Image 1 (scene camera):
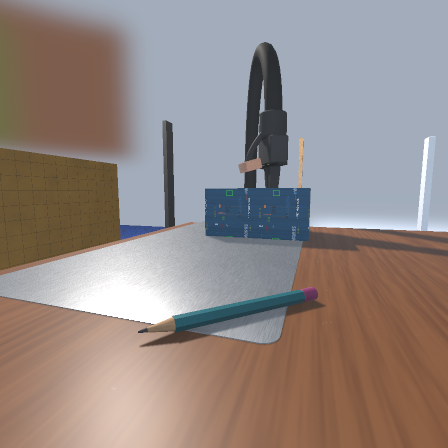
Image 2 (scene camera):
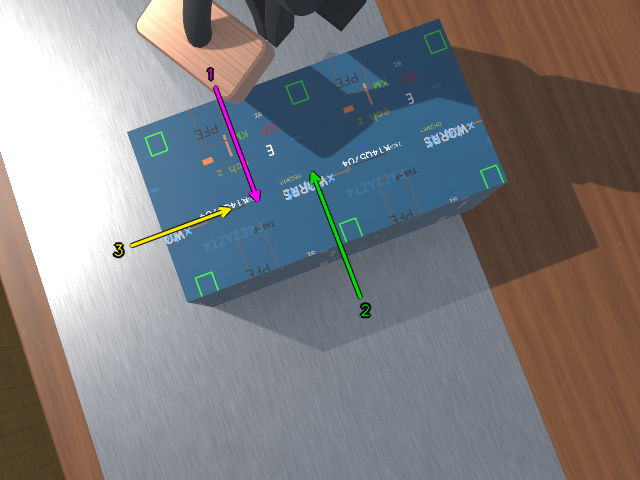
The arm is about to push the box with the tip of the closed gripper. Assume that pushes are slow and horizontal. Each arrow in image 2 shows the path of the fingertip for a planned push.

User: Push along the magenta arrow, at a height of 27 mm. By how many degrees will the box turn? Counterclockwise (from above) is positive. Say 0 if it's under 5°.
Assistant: 31
